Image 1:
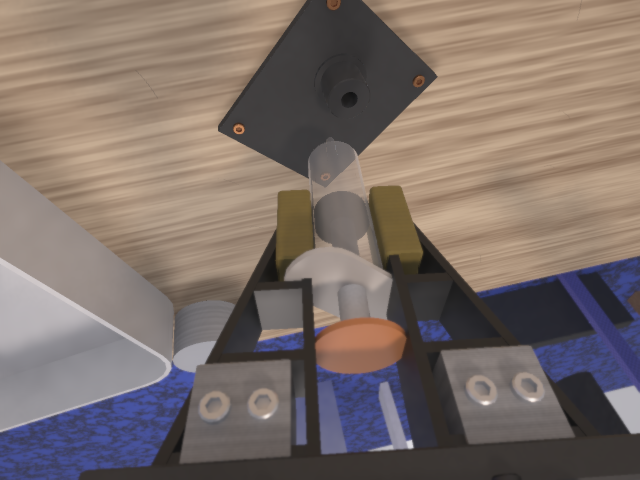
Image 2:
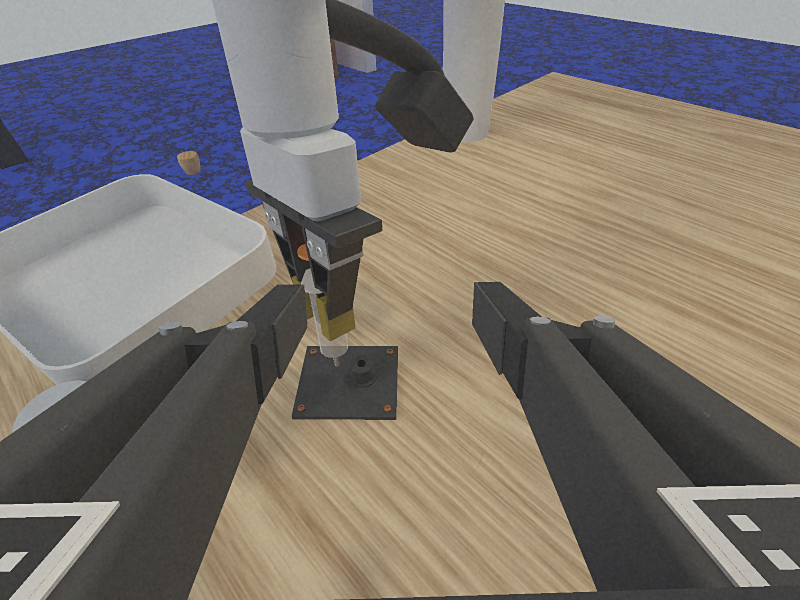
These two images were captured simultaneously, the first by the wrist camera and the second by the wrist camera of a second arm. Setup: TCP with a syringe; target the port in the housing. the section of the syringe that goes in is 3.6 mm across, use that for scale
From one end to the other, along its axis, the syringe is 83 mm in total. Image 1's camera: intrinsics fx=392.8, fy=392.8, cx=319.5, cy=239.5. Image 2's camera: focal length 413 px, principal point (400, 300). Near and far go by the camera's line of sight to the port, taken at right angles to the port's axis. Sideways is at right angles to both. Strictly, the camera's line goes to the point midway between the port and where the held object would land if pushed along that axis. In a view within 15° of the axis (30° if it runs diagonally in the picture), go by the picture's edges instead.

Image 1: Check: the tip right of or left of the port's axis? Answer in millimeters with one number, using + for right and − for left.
-11.3
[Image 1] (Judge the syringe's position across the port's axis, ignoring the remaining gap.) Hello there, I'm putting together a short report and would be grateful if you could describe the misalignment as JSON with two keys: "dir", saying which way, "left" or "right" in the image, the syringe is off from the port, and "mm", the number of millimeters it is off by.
{"dir": "left", "mm": 11.3}
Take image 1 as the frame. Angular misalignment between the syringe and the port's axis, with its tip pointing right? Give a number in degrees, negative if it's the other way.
6
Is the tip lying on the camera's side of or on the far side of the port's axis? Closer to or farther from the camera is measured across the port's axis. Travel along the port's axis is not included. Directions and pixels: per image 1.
far side
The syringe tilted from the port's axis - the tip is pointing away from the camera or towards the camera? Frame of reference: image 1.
away
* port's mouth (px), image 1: (349, 100)
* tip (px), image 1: (330, 140)
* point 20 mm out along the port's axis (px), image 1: (365, 134)
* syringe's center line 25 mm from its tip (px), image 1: (336, 183)
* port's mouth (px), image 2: (361, 363)
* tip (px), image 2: (337, 364)
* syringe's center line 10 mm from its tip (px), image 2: (335, 353)
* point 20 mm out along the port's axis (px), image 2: (358, 343)
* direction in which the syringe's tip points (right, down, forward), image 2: [0.04, 0.81, 0.58]
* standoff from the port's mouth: 3.0 mm
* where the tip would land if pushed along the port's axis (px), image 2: (337, 367)
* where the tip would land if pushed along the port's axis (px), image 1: (328, 135)
